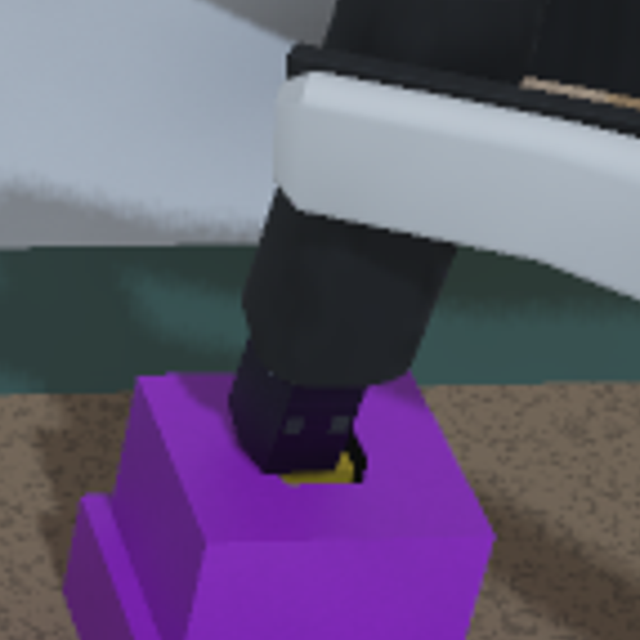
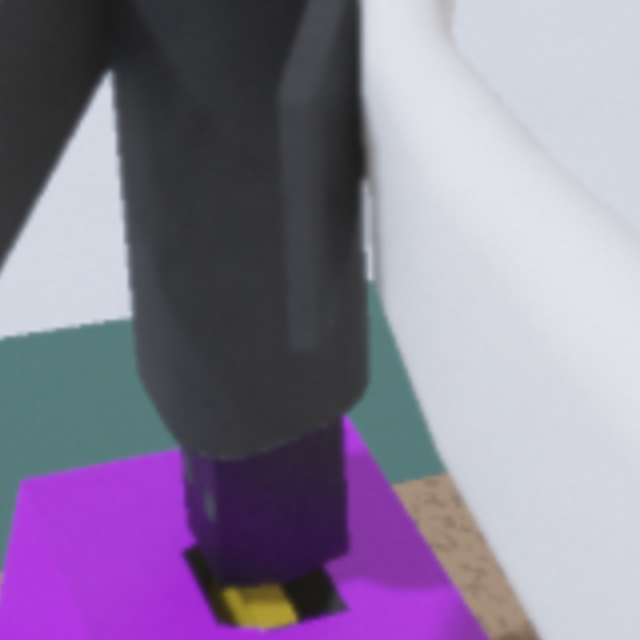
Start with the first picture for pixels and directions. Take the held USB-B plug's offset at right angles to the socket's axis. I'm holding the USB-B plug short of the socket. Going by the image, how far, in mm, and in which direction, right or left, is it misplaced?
2 mm, left
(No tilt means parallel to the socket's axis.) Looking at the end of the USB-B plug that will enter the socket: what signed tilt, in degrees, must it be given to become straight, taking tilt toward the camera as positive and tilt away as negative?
13°
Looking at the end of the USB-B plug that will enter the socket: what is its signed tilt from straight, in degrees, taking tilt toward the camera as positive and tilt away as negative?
-13°
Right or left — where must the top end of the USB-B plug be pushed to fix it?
It must be pushed to the left.
